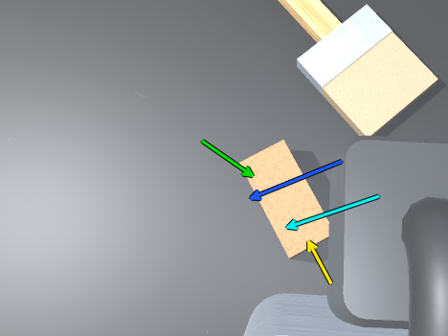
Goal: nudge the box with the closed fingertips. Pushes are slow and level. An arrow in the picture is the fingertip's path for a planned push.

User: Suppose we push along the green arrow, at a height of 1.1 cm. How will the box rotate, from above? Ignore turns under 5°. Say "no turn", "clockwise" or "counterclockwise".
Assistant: no turn
